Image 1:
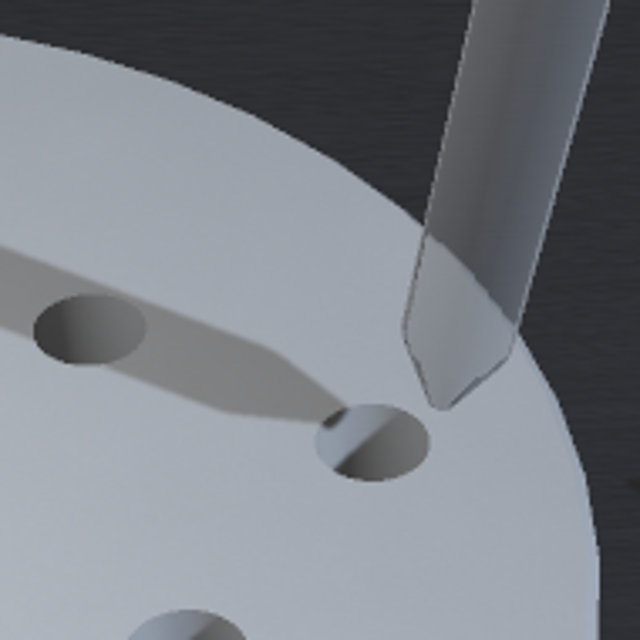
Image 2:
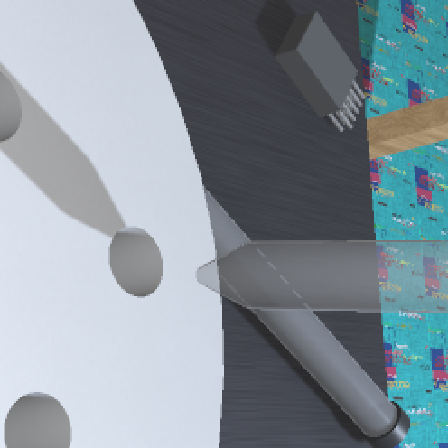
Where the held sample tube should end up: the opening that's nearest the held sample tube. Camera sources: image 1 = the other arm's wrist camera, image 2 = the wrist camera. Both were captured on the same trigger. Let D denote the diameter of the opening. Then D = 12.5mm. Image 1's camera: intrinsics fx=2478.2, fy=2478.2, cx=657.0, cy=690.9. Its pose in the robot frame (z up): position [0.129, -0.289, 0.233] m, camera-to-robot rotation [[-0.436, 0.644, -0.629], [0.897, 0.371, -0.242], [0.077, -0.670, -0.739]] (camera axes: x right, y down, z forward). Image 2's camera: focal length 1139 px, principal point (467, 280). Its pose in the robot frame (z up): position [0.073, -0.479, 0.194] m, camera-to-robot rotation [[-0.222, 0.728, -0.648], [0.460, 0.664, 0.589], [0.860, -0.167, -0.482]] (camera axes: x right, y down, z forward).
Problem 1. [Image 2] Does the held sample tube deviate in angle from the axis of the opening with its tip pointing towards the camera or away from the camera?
towards

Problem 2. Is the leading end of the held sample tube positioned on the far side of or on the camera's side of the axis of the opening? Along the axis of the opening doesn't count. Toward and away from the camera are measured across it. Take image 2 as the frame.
far side

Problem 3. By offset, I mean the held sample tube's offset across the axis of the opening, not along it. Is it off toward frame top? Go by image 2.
No

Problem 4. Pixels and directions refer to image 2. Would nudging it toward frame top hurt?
No

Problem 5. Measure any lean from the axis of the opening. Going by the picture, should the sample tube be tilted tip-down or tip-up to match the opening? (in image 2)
tip-down

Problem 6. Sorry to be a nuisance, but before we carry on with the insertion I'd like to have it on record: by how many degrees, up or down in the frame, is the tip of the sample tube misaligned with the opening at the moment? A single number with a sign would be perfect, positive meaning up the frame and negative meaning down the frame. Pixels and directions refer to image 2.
+11°
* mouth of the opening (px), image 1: (372, 442)
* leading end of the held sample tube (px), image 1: (441, 400)
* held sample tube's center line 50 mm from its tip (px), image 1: (531, 41)
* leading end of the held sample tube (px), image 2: (200, 275)
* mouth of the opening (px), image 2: (136, 261)
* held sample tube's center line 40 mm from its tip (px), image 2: (407, 276)
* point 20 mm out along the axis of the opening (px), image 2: (224, 240)
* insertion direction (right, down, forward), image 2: [-0.86, 0.17, 0.48]
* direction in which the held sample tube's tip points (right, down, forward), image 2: [-0.92, -0.01, 0.39]
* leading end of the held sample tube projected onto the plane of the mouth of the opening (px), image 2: (167, 282)
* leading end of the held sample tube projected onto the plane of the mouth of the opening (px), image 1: (440, 456)

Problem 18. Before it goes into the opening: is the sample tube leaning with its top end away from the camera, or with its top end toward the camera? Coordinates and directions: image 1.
toward

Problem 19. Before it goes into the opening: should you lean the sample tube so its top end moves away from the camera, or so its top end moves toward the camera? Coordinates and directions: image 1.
away
